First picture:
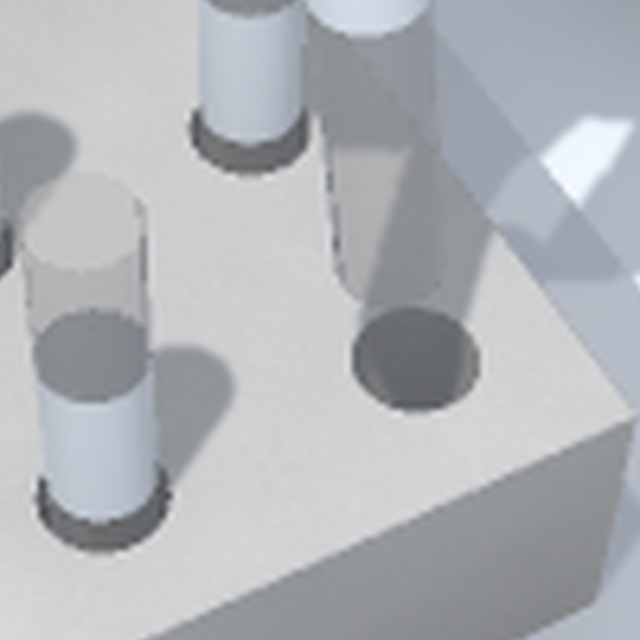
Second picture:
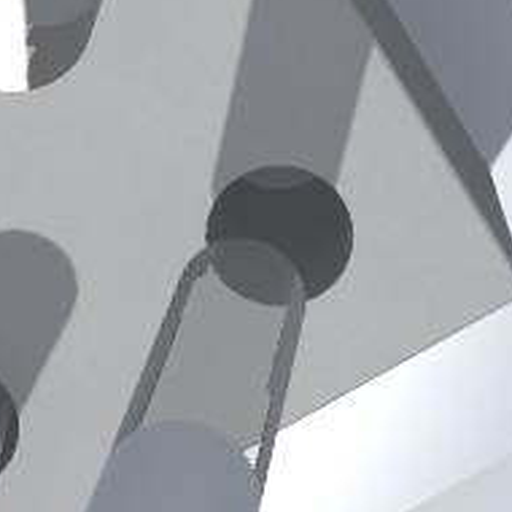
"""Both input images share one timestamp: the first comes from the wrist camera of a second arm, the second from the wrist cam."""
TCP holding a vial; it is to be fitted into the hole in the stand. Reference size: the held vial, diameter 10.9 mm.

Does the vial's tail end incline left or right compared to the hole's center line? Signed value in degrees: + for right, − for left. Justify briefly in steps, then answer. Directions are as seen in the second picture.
Tip at x=242, y=295
30 mm back along its center line: x=196, y=443
If it were straight, that would be at x=237, y=446
The difference has a component of 41.3 px left
At about 14.14 px/mm, that's 41.3 / 14.14 = 2.9 mm
Its tail end leans asin(2.9 / 30) = 6° that way, so its tip points right
=> -6
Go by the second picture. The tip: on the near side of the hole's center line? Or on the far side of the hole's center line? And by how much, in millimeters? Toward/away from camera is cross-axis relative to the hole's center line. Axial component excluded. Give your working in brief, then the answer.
The second picture: tip at x=242, y=295, hole at x=279, y=236
The first picture: tip at x=391, y=270, hole at x=415, y=359
Let g be the gap along the axis, d the offset away from the second picture's camera, and s the offset to the right in the second picture
s ≈ -3.2 mm
In the second picture it looks 4.9 mm out along the axis: 0.33 g + 0.94 d + 0.02 s = 4.9
In the first picture it looks 8.5 mm out along the axis: 0.6 g - 0.8 d + 0.04 s = 8.5
Solving: g = 14.6 mm, d = 0.2 mm
=> Far side, 0.2 mm
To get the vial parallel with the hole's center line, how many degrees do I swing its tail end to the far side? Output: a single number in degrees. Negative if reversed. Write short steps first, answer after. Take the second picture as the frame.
If it were straight, the vial would be seen about 21° from end-on
It's seen about 21° from end-on
Its tail end leans 21 - 21 = 0°
=> 0
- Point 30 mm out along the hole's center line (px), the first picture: x=433, y=168
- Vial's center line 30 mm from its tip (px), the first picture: x=374, y=59
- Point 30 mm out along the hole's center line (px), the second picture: x=281, y=364
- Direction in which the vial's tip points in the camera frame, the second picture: [0.10, -0.20, 0.97]
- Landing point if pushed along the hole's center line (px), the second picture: x=244, y=238
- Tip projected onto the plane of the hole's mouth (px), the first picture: x=385, y=359
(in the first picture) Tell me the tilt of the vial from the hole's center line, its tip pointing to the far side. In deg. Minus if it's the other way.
0
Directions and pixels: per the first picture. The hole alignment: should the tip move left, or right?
Right
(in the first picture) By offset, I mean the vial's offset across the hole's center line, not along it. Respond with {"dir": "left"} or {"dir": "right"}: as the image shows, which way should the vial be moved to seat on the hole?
{"dir": "right"}
